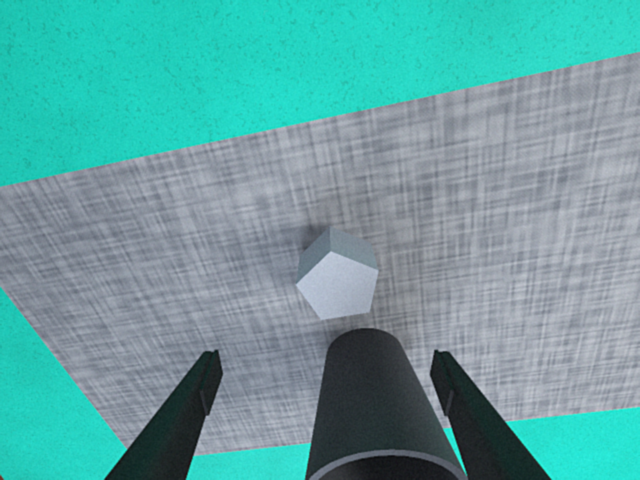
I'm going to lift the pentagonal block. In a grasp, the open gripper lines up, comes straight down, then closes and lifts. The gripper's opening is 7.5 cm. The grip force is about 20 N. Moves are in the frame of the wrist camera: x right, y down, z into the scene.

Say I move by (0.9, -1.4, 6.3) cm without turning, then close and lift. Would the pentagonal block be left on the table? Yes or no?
No

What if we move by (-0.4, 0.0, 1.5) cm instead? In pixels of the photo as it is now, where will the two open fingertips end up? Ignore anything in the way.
(222, 347) and (408, 347)

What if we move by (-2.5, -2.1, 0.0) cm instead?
(150, 303) and (359, 302)

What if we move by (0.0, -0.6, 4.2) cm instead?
(247, 315) and (401, 315)

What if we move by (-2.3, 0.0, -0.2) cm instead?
(153, 364) and (367, 364)
